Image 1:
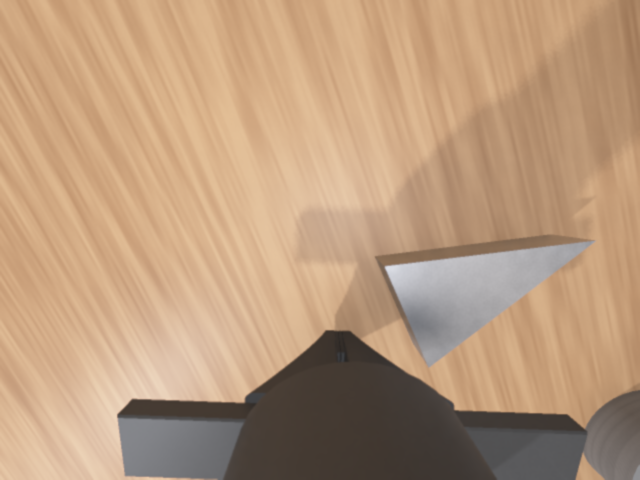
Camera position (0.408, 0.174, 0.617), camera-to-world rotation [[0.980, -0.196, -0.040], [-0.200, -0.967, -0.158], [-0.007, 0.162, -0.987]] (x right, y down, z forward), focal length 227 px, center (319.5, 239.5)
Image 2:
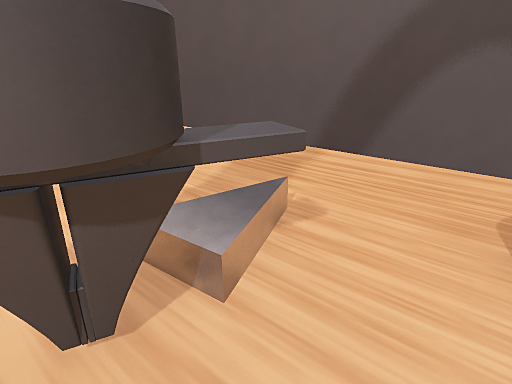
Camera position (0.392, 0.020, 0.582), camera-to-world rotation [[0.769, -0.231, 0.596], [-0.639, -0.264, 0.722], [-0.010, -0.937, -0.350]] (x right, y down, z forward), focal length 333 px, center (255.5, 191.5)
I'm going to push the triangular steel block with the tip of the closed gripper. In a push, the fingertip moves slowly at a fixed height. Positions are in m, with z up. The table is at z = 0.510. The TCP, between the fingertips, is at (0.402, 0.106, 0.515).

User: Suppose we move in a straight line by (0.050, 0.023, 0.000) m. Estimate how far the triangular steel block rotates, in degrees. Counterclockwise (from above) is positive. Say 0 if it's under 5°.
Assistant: -18

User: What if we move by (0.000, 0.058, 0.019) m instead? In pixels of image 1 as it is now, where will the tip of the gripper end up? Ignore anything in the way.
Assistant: (311, 234)

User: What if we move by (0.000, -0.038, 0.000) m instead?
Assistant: (351, 408)
